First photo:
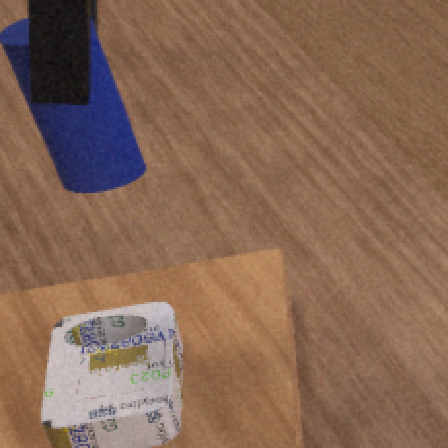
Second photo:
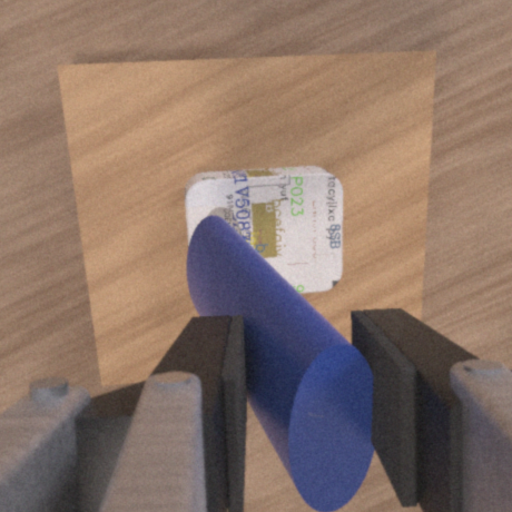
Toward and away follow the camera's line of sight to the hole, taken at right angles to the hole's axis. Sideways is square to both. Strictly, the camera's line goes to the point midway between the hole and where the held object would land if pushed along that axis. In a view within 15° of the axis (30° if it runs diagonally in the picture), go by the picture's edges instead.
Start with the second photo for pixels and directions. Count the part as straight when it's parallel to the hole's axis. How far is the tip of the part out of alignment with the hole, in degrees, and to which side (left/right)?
10 degrees, left
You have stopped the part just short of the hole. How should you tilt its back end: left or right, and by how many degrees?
Left, 10°
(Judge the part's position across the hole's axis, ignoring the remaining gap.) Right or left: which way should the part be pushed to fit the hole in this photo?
It should be pushed to the right.
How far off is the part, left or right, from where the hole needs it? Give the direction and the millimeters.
4.6 mm left
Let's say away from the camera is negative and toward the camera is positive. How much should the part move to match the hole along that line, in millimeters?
-17.2 mm
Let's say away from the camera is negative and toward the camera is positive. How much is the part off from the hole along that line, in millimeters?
+17.2 mm
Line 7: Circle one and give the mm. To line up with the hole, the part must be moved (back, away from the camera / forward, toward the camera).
Back, away from the camera, 17.2 mm
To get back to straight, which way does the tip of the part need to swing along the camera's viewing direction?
Away from the camera
